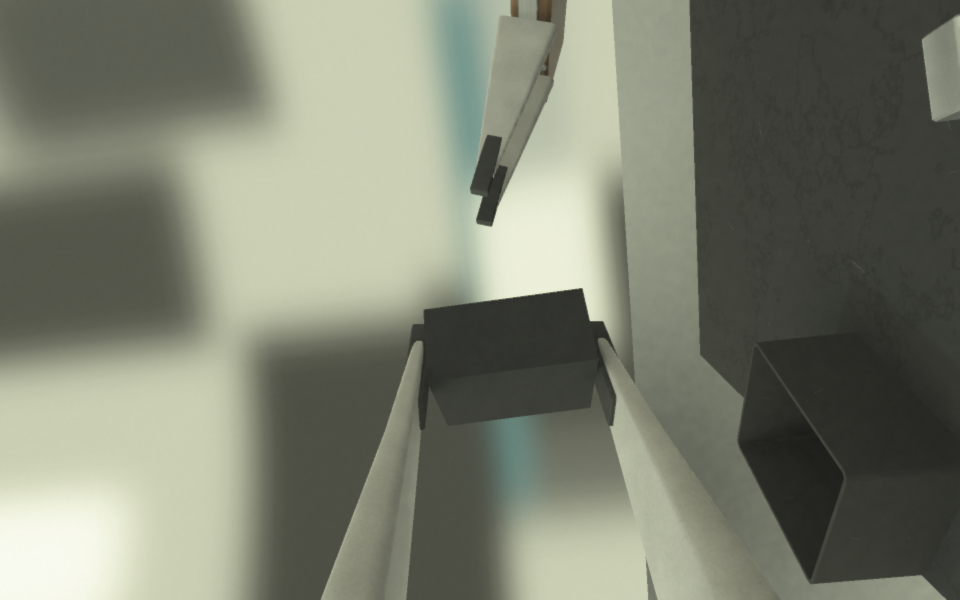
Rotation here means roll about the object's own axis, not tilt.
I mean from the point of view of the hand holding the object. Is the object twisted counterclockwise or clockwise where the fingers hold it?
counterclockwise

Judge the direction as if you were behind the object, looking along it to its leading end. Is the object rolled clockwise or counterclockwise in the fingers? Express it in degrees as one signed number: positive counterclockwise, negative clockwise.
+6

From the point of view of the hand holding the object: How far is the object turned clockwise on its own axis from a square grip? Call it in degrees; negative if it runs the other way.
-6

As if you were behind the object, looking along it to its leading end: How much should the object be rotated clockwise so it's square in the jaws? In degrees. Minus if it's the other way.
+6
